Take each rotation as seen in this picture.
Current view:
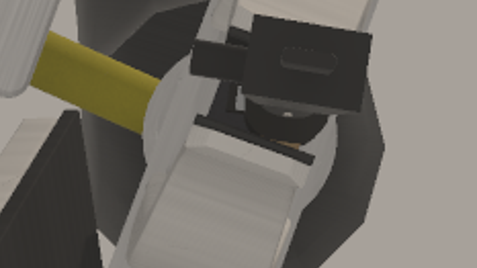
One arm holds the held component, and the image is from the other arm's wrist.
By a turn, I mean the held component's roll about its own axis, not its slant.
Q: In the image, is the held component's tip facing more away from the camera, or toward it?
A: toward
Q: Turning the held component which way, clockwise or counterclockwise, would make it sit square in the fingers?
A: clockwise
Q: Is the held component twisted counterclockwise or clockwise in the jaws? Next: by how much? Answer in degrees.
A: counterclockwise, 11°
